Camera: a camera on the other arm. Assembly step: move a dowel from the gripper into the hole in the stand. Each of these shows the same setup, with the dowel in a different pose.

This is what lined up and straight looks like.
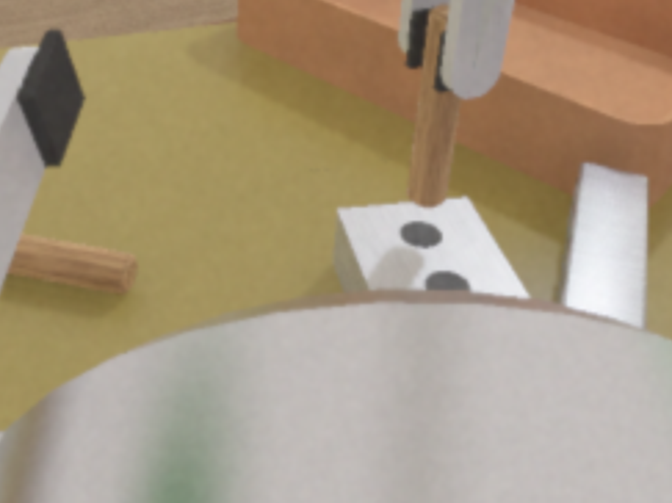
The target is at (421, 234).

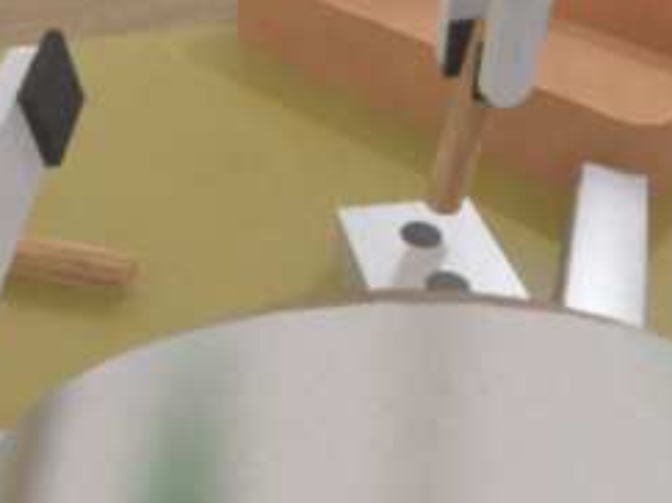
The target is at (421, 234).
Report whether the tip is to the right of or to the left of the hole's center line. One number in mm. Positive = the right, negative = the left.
+4.0
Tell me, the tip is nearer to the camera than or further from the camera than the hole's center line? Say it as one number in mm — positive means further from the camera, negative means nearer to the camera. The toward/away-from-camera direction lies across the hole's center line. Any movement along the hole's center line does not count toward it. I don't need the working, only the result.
+2.5
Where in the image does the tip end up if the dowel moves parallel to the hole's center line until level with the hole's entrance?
(437, 231)

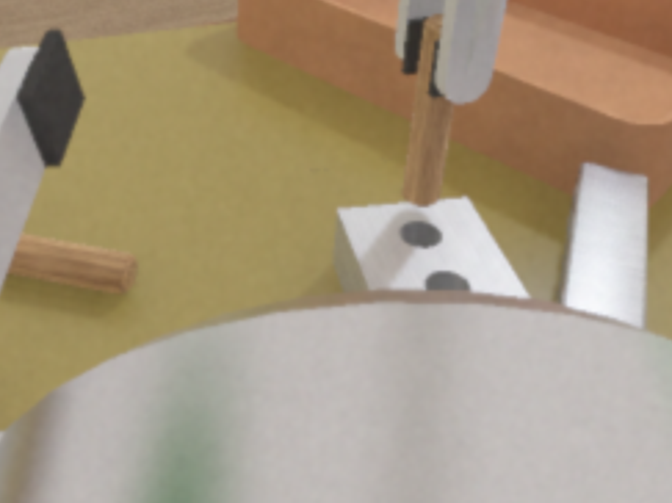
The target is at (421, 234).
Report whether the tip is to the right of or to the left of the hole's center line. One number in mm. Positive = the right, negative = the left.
-1.4
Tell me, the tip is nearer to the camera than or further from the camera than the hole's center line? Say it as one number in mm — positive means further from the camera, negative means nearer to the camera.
+10.0
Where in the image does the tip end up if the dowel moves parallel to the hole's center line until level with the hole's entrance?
(418, 211)

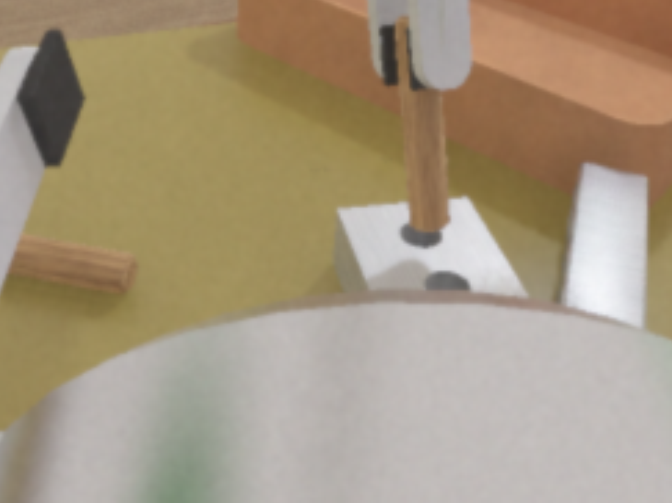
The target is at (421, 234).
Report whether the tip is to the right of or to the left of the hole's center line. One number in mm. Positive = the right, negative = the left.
+2.1
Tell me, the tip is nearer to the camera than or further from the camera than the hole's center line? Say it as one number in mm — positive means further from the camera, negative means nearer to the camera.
-8.2
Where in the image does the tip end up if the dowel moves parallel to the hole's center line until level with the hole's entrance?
(426, 255)

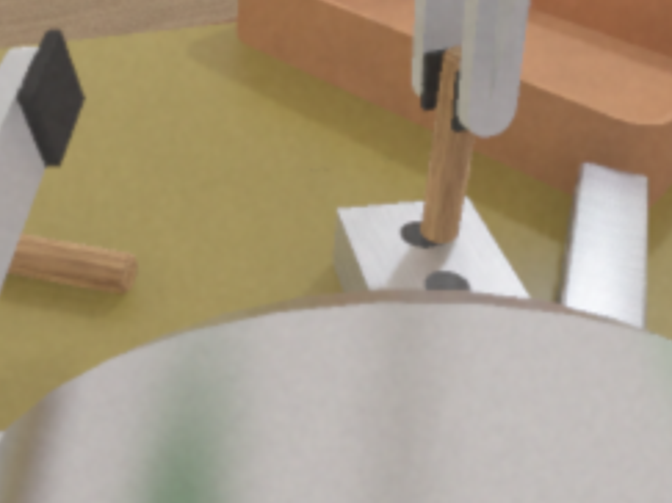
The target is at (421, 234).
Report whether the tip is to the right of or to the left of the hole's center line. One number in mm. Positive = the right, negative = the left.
+4.6
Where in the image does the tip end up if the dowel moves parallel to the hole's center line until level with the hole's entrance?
(438, 236)

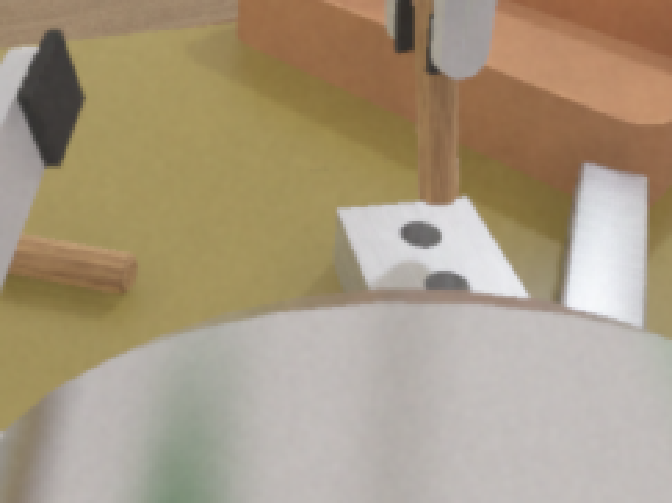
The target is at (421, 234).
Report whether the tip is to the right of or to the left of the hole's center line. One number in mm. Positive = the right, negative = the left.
+3.2
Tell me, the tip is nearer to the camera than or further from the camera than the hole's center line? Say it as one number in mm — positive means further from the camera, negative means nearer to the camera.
-3.6
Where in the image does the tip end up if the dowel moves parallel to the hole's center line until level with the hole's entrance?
(432, 244)

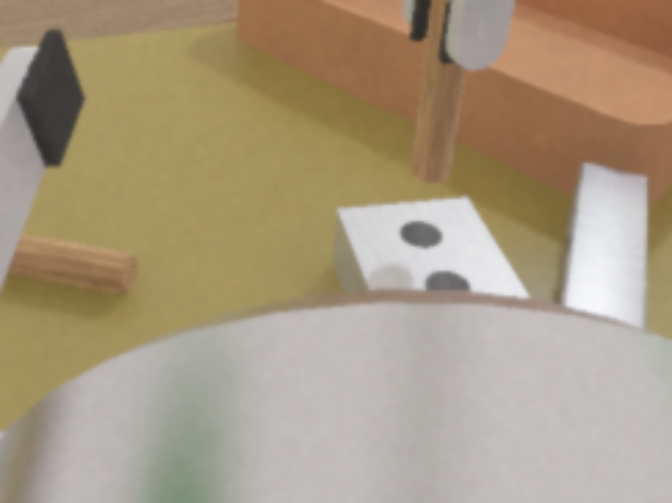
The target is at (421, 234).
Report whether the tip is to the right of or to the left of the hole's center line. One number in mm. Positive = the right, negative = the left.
+0.2
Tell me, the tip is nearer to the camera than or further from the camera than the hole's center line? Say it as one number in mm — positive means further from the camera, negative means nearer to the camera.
-0.3
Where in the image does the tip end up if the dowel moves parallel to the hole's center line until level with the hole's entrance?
(421, 235)
